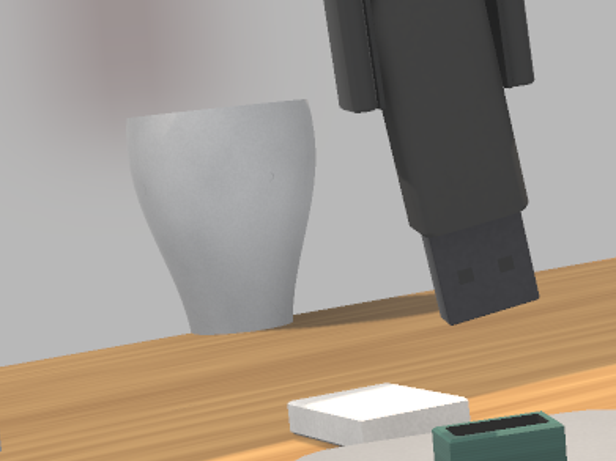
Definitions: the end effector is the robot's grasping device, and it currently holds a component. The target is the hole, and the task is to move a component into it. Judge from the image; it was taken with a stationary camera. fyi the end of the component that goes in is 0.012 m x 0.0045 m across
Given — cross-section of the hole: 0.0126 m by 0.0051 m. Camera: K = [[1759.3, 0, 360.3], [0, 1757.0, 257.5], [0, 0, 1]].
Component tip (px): (490, 308)
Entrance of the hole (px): (497, 424)
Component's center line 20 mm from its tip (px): (455, 156)
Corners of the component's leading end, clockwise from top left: (440, 318), (529, 291), (540, 299), (450, 327)
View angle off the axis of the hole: 75°
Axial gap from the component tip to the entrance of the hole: 15.2 mm
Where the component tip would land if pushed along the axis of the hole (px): (499, 426)
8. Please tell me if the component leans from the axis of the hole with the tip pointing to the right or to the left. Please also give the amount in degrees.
8° right
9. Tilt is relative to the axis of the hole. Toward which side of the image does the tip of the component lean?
Right
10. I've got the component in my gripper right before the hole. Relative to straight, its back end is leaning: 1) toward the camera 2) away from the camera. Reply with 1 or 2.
1
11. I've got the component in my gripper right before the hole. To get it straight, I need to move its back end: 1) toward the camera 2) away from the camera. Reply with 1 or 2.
2
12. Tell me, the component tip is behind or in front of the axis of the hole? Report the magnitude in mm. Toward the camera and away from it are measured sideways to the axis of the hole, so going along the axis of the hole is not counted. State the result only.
0.9 mm in front
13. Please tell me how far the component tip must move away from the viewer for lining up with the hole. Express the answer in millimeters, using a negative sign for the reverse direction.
0.9
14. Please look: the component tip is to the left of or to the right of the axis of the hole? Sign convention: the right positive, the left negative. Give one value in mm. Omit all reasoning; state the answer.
0.3
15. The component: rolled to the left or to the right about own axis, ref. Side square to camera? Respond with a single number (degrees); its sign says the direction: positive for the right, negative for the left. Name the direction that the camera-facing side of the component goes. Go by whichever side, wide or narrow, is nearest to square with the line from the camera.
14
